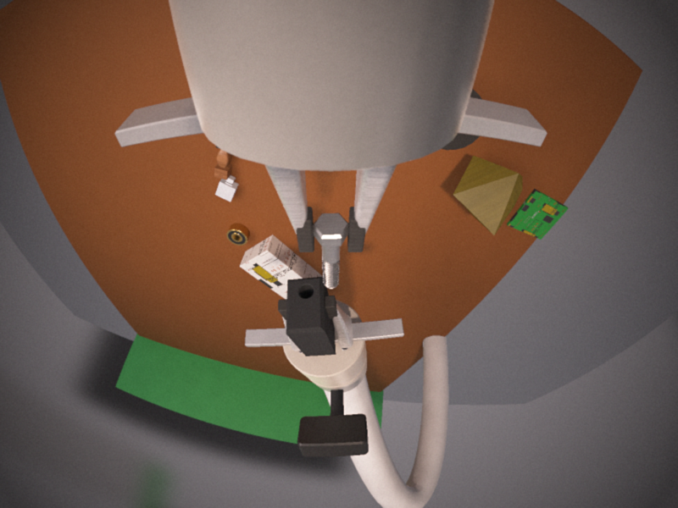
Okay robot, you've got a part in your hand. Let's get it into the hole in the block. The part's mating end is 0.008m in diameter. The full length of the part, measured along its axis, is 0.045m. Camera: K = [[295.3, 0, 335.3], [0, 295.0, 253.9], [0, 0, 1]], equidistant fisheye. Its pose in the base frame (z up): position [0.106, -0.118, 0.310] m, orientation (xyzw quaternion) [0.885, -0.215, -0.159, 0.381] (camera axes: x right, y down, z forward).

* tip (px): (331, 281)
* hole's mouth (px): (306, 291)
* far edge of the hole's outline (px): (304, 284)
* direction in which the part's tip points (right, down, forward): [-0.01, 0.57, 0.82]
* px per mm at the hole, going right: 1.7
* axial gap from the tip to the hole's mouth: 0.0213 m
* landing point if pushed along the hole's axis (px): (335, 299)
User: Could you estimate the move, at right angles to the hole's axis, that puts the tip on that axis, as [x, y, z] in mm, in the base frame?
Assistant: [-15.9, 8.2, -4.1]
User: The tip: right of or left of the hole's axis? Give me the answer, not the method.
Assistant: right
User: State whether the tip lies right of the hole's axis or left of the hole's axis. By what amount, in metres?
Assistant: 0.0144 m right
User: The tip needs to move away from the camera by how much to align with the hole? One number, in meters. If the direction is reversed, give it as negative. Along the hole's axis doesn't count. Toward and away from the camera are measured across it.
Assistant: 0.0113
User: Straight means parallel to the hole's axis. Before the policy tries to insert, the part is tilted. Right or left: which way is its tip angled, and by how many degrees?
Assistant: Left, 7 degrees
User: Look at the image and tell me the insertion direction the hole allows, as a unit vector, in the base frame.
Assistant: [-0.42, -0.89, -0.16]
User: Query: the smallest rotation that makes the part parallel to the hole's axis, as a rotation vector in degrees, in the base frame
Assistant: [2, -2, 7]
